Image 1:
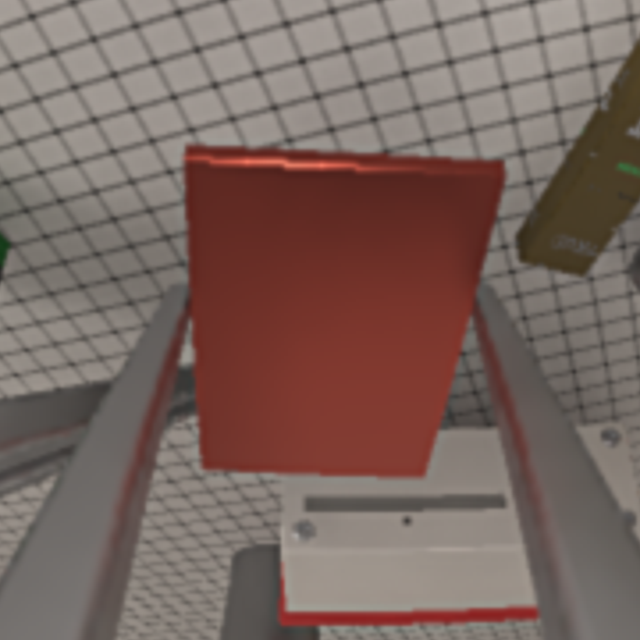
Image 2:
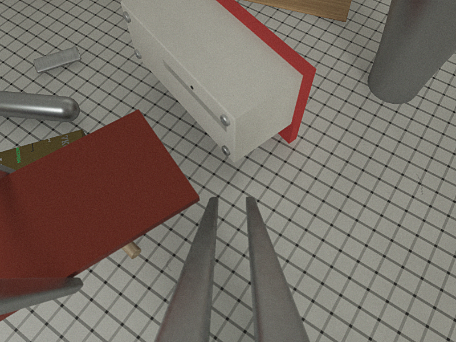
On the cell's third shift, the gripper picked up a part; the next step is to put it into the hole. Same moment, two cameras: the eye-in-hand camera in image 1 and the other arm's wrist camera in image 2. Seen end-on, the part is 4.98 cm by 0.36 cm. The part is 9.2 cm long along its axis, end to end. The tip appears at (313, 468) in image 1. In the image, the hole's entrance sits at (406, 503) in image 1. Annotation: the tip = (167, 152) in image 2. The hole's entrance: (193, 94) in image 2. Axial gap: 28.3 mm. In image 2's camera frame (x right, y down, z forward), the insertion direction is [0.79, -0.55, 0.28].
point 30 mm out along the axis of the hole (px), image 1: (413, 439)
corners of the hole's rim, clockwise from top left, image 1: (304, 496), (505, 493), (506, 508), (304, 512)
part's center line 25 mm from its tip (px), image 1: (320, 406)
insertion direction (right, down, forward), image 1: [0.01, 0.72, 0.70]
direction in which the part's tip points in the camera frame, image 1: [-0.06, 0.71, 0.70]
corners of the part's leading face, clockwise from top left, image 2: (138, 108), (199, 196), (200, 200), (140, 113)
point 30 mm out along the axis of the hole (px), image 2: (138, 127)
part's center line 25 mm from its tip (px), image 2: (112, 182)
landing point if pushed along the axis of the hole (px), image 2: (222, 117)
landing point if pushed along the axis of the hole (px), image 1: (315, 527)
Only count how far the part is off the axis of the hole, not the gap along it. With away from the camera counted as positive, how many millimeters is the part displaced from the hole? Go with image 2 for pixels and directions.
-17.8 mm
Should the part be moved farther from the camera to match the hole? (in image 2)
Yes
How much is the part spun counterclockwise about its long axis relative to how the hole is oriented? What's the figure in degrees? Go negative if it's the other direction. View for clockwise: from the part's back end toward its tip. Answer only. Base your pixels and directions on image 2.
-0.2
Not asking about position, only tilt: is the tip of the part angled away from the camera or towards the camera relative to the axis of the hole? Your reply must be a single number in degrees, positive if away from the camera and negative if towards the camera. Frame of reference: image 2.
-1.9
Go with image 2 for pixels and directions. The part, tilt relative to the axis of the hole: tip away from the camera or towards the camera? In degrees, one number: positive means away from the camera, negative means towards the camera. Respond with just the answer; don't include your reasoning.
-1.9
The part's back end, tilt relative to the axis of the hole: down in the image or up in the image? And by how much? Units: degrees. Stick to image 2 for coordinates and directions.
3.7 degrees up
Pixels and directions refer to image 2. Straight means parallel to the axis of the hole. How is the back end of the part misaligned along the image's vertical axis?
Tilted up
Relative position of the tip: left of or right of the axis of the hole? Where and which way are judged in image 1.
left
